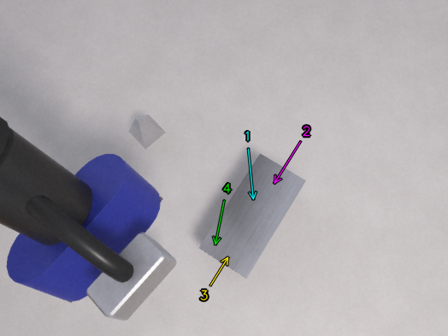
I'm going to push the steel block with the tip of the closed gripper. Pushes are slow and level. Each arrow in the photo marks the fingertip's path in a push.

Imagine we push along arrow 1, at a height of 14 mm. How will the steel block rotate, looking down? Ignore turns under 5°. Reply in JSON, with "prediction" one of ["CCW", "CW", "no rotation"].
{"prediction": "CW"}
